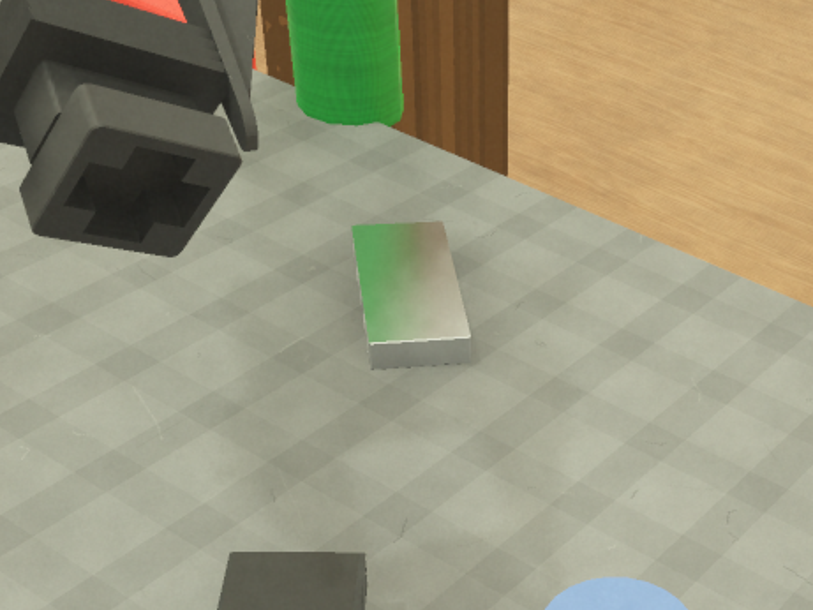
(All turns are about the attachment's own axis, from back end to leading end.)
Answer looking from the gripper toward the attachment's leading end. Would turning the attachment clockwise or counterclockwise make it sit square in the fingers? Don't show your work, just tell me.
clockwise
